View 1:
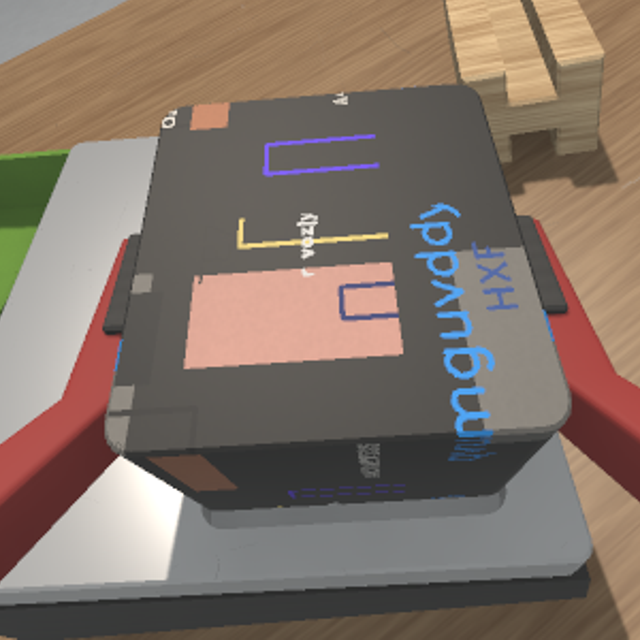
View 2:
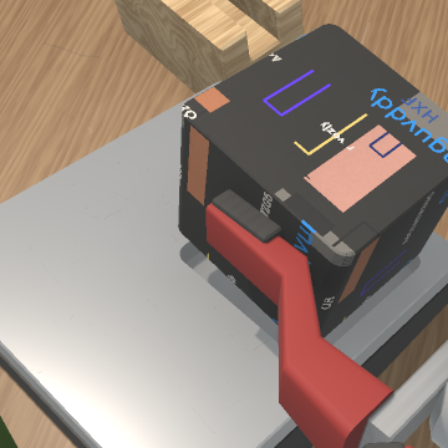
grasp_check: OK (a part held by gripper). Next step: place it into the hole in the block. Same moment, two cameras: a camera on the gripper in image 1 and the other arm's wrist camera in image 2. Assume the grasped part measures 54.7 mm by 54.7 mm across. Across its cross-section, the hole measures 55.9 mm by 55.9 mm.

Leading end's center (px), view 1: (341, 344)
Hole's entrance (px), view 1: (344, 367)
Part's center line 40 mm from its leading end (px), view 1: (327, 250)
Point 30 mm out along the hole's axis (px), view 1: (334, 290)
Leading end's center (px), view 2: (303, 237)
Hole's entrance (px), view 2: (302, 256)
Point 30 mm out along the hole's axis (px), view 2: (312, 187)
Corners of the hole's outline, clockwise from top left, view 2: (173, 252), (298, 166), (426, 260), (307, 367)
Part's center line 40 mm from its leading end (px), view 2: (333, 143)
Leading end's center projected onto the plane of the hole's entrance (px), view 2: (300, 255)
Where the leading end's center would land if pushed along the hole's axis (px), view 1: (344, 364)
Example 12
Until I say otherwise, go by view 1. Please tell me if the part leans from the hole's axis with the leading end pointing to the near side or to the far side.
Far side
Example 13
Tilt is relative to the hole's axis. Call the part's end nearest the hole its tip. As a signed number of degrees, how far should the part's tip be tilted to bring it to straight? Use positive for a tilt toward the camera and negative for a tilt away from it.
+7°
